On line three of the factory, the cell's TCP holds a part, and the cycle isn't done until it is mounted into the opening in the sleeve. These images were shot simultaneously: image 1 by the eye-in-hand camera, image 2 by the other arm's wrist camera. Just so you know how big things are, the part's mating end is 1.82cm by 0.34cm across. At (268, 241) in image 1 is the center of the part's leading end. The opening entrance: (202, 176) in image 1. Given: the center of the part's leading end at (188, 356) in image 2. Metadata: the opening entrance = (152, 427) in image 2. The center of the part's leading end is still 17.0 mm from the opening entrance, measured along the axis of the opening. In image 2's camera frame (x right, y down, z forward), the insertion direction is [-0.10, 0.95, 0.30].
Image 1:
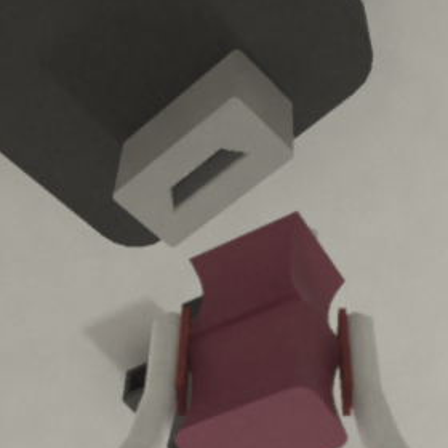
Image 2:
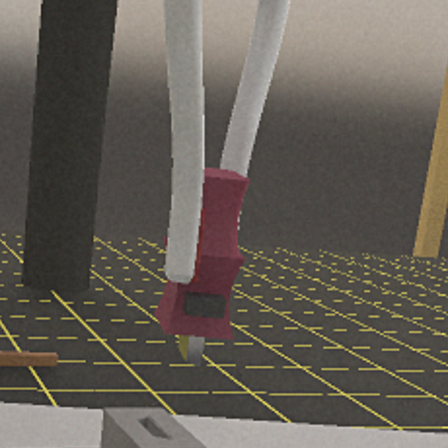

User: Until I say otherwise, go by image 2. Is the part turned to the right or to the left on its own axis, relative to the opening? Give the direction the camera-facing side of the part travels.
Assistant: Left
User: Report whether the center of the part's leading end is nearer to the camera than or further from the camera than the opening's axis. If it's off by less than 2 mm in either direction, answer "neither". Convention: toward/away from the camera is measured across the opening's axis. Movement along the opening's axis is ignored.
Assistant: Further
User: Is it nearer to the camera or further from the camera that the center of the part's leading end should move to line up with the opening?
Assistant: Nearer
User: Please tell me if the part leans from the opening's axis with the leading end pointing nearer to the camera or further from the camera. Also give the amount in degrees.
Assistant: 2° further
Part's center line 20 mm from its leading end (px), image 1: (265, 315)
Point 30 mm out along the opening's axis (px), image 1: (194, 272)
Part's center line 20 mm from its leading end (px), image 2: (198, 281)
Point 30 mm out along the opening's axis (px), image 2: (165, 312)
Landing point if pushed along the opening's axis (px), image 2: (181, 417)
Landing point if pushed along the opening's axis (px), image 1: (268, 189)
